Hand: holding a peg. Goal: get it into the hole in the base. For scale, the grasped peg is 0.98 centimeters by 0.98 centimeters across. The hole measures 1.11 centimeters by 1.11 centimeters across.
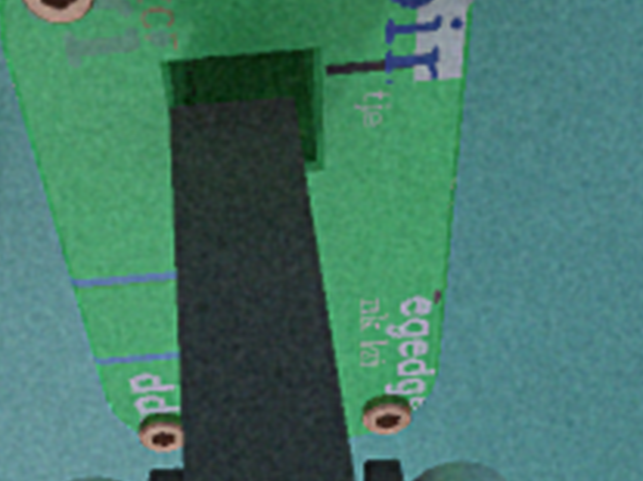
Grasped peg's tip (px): (234, 151)
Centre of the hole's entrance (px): (246, 118)
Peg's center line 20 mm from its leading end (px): (252, 336)
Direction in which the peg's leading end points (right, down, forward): [-0.07, -0.76, 0.64]
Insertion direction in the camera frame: [-0.04, -0.76, 0.64]
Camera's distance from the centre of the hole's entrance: 8.8 cm
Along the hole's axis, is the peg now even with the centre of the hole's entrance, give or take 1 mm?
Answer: Yes
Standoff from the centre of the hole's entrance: 0.8 mm
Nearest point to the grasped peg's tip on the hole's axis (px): (246, 125)
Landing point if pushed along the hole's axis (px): (234, 144)
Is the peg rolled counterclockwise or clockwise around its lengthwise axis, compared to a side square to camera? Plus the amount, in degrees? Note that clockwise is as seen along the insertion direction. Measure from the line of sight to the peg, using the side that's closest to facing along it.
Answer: 1° clockwise
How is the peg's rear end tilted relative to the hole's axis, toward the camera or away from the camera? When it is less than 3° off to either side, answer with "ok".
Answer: ok
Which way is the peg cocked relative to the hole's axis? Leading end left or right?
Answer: Left
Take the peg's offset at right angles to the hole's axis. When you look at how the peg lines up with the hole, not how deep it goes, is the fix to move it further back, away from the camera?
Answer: No
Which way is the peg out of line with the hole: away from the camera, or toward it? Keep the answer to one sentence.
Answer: It is out of line away from the camera.
